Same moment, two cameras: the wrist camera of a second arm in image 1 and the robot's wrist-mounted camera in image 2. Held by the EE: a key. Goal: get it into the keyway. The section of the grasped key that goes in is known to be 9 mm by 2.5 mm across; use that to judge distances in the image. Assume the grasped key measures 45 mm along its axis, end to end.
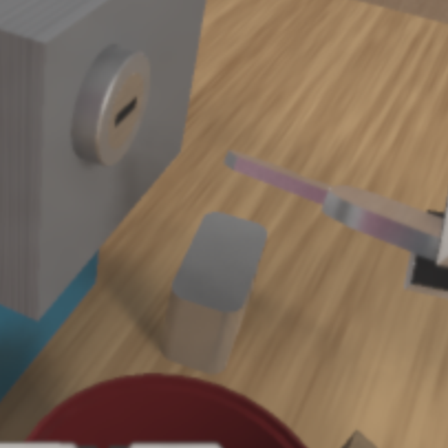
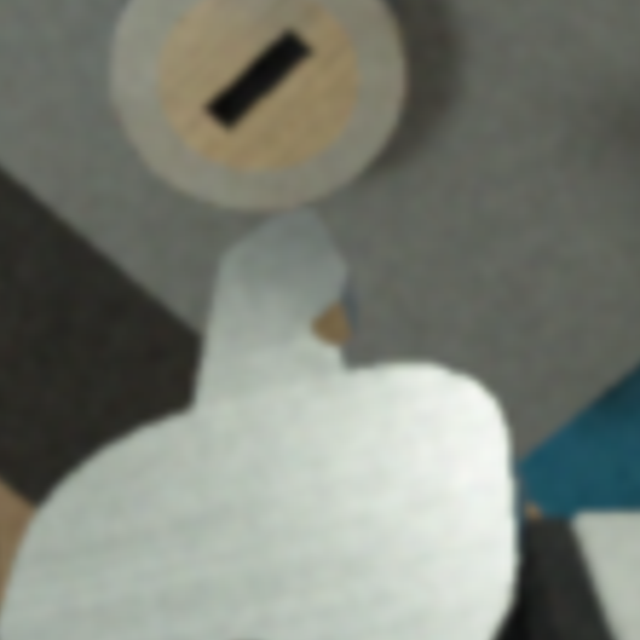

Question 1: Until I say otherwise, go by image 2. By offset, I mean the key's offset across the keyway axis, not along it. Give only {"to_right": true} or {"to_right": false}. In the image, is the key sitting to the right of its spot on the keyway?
{"to_right": true}
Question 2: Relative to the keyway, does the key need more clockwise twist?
No.
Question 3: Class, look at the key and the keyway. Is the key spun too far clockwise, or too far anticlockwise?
clockwise
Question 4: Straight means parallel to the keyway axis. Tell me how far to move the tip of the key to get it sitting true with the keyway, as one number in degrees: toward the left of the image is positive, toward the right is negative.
3°
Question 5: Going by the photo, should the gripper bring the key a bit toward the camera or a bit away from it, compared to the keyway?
A bit toward the camera, 1.3 mm.
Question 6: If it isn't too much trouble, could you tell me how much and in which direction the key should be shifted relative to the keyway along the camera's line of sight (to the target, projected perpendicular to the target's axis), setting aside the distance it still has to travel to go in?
1.3 mm toward the camera
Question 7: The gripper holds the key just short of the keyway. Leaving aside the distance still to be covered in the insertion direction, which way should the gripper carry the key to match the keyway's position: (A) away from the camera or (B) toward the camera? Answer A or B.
B
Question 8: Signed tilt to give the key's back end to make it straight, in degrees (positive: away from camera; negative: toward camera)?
-3°
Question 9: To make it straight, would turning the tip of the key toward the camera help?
No
